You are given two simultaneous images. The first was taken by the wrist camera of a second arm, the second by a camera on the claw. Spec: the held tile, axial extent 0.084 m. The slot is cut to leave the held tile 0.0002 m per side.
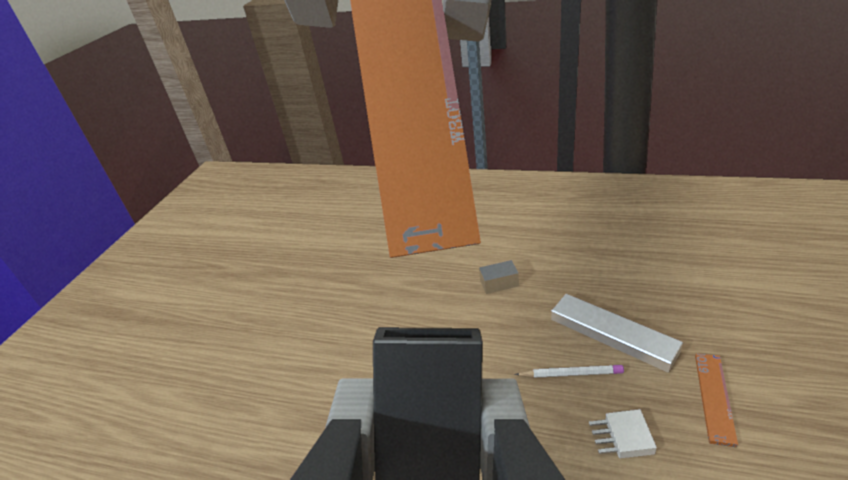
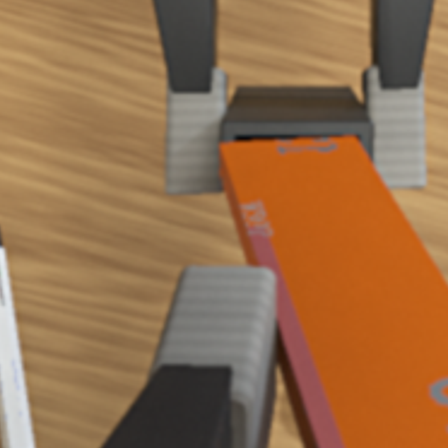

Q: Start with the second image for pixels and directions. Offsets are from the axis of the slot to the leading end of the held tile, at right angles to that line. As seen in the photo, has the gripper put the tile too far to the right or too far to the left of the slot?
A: It has put it too far to the left.
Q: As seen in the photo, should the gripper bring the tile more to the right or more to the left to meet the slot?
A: It should bring it more to the right.
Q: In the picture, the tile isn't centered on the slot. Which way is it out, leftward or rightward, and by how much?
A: Leftward, 2 mm
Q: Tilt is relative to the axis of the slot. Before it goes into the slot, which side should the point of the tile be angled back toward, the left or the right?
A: It should be angled back toward the right.
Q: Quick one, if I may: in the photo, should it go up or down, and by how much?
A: Down, 2 mm
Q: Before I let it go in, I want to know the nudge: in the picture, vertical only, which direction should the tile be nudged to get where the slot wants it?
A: Down
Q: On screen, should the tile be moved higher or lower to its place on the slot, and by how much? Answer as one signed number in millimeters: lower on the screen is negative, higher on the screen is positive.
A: -2 mm
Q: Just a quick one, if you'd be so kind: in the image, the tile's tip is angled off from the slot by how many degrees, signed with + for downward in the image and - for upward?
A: -13°
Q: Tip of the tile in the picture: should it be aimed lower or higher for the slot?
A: lower
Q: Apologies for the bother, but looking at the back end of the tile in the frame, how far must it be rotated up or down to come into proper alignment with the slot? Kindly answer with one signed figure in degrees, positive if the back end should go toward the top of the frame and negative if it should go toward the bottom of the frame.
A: +13°
